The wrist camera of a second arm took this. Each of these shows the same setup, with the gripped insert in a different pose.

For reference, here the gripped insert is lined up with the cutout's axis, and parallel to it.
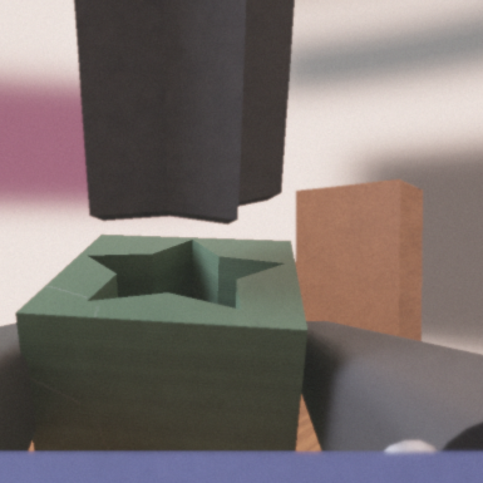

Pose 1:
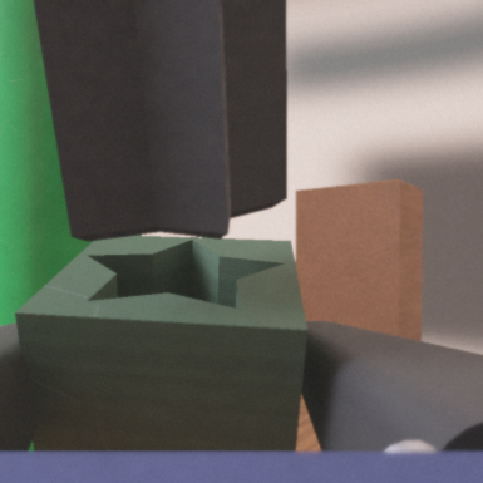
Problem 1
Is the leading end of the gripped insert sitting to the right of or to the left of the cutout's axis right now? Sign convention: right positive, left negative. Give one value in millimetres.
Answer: -0.7

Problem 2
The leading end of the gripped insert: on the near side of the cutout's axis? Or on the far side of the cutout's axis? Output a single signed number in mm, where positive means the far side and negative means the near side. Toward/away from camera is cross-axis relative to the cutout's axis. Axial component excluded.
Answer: -6.5
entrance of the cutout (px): [178, 270]
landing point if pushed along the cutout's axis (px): [174, 283]

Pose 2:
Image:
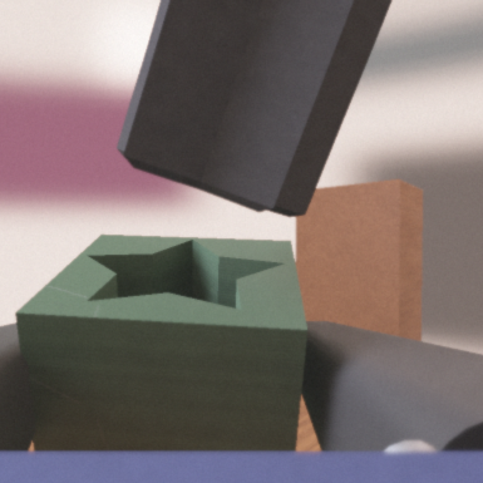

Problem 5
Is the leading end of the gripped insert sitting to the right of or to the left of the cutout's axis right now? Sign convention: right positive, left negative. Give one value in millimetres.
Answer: 4.2

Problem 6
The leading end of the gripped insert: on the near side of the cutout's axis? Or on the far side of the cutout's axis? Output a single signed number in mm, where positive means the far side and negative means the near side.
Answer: -2.2
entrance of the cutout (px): [178, 270]
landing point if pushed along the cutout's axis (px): [203, 274]

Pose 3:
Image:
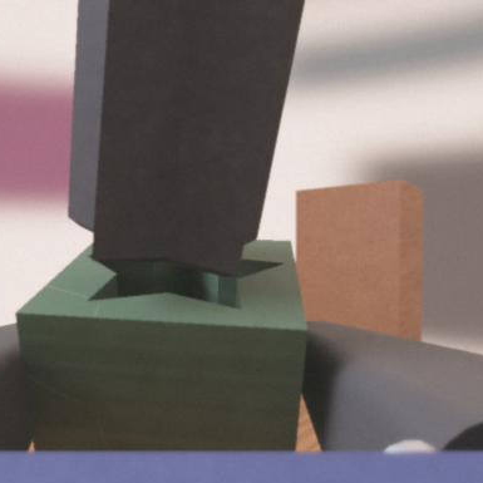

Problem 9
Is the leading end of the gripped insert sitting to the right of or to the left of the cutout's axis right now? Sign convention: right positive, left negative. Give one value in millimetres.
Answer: -2.5

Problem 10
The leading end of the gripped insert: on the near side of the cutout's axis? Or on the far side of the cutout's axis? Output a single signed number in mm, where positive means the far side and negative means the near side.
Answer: -0.9
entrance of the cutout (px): [178, 270]
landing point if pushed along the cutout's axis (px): [164, 271]

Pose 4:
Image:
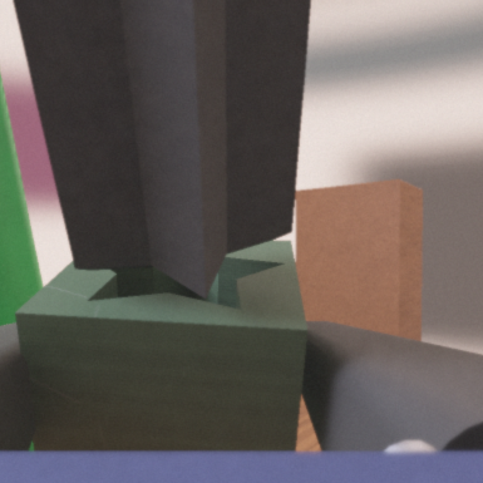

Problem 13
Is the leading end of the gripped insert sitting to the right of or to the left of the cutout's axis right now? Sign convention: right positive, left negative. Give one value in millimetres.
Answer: 0.2

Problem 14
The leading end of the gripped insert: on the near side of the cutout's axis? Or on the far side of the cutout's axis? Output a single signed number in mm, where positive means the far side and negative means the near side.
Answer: -3.7
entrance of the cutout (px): [178, 270]
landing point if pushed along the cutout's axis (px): [179, 277]

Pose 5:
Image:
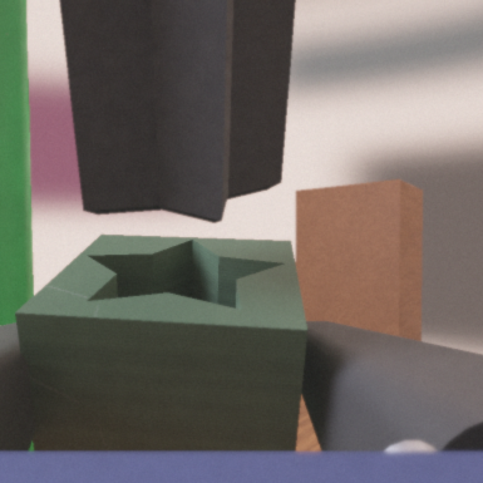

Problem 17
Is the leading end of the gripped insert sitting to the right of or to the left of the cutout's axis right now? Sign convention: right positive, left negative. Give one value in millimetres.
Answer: -0.2

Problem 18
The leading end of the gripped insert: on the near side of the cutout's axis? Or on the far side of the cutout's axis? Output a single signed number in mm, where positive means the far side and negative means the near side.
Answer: 2.5
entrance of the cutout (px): [178, 270]
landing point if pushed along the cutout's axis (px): [177, 265]

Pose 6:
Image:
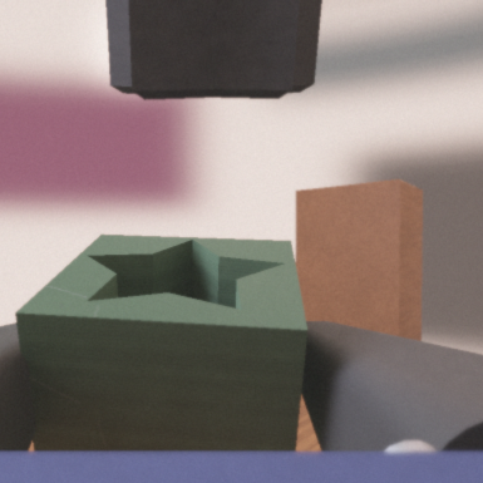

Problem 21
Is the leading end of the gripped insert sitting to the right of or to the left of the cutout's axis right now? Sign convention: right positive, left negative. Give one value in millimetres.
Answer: 5.2

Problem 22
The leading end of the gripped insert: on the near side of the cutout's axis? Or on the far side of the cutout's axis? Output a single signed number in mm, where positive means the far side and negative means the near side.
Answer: 2.7
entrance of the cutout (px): [178, 270]
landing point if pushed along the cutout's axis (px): [208, 265]
